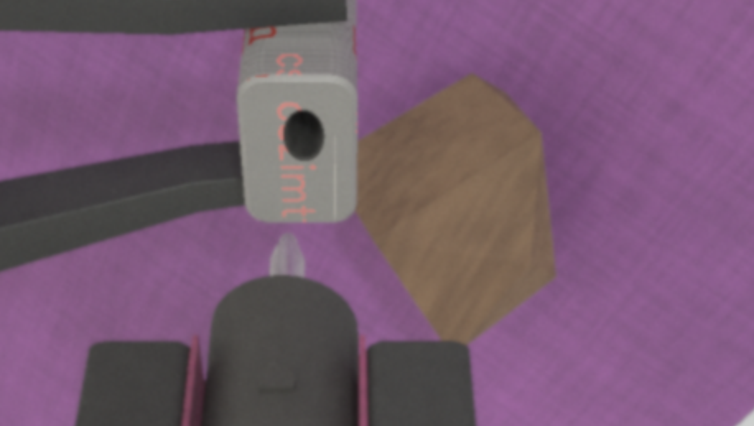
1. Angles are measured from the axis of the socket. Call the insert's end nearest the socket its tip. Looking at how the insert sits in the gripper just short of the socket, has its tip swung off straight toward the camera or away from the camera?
Its tip has swung 2° toward the camera.
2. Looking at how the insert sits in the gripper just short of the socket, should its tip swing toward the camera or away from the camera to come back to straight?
Its tip should swing 2° away from the camera.
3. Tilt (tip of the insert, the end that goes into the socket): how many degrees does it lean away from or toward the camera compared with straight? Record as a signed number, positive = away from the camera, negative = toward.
-2°
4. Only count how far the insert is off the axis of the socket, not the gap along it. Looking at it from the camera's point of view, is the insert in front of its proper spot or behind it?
front
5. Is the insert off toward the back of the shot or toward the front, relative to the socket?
Toward the front
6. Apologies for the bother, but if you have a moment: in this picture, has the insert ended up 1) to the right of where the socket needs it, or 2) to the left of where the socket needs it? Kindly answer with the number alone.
2
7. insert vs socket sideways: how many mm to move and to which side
1 mm, right
